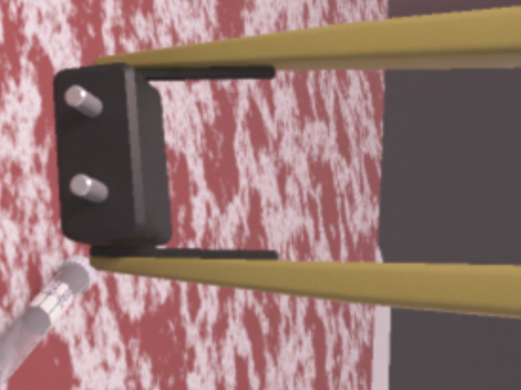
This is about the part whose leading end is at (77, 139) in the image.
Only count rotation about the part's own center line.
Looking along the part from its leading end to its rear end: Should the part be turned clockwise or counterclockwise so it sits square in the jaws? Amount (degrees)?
Clockwise, 5°
